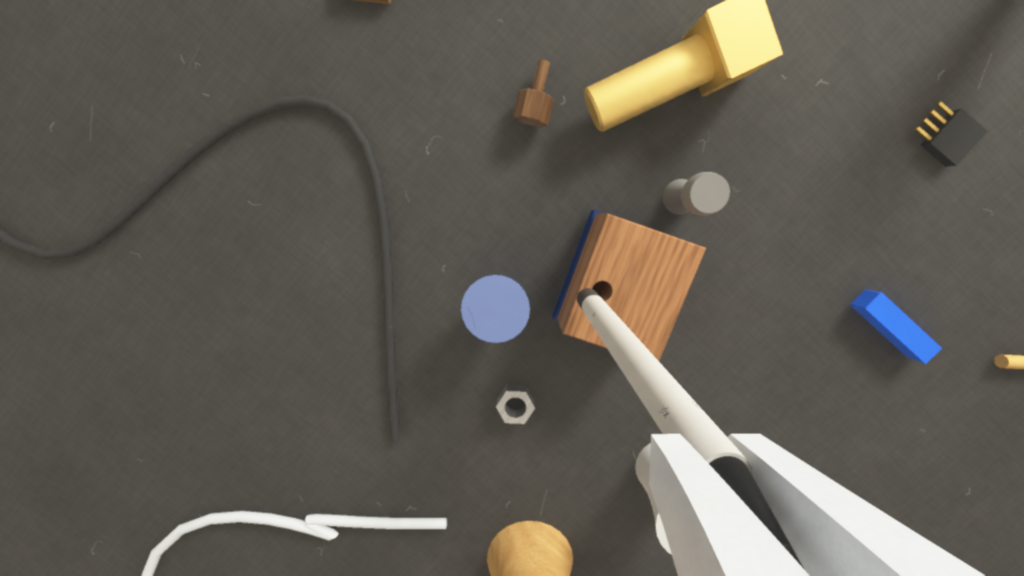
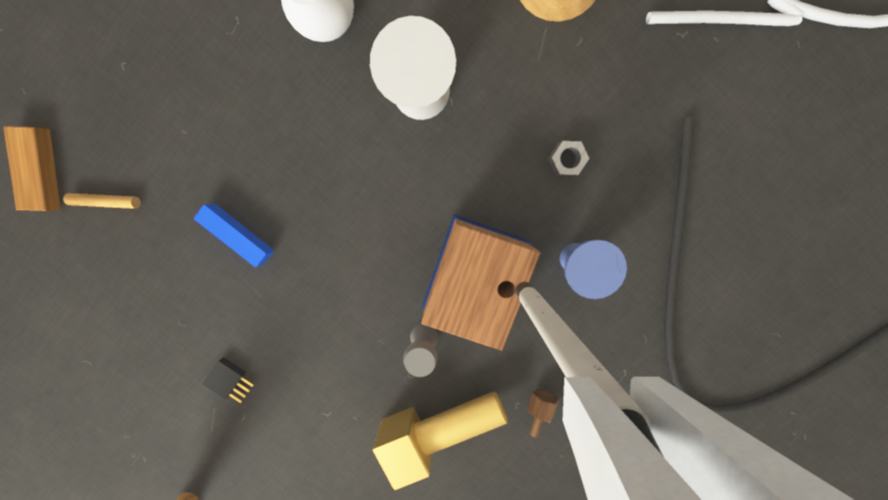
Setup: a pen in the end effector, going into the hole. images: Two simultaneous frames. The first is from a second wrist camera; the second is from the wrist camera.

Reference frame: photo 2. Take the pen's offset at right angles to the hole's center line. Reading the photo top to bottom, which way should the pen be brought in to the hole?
Toward the bottom
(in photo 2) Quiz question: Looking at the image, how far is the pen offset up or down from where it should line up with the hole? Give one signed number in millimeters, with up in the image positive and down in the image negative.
+1.8 mm
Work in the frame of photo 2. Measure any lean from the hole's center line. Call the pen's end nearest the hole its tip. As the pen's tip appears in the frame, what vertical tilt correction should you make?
Tip tilted up
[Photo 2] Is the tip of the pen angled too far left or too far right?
Too far right
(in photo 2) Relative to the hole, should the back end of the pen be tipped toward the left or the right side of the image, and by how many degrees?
Toward the right side, 2 degrees
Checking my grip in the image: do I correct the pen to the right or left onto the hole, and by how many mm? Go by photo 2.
Left, 8.2 mm
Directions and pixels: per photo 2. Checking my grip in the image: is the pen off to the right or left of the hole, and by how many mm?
Right, 8.2 mm
